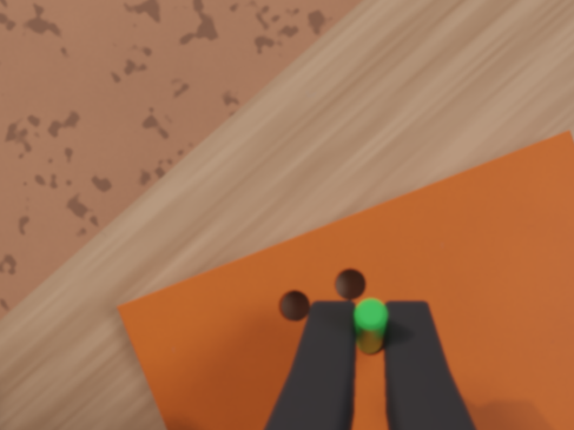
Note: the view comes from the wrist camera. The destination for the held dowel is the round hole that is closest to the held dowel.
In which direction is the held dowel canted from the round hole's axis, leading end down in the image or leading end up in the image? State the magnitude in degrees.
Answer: 12° down
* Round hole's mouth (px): [371, 340]
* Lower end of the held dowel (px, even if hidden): [369, 341]
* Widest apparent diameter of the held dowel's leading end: 18 px
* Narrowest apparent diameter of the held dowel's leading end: 17 px
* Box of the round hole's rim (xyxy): [356, 324, 387, 356]
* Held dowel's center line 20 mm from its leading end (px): [370, 325]
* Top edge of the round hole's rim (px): [371, 324]
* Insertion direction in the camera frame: [0.00, -0.05, 1.00]
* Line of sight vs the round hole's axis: 3°

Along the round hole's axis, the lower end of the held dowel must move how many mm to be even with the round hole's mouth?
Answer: Can't tell exactly when looking along the axis: about 1 to 16 mm. A look from the side would settle it.
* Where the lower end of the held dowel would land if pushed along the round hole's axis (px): [369, 339]
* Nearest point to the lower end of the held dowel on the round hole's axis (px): [372, 341]
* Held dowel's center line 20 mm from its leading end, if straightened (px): [369, 347]
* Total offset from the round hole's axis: 0.7 mm
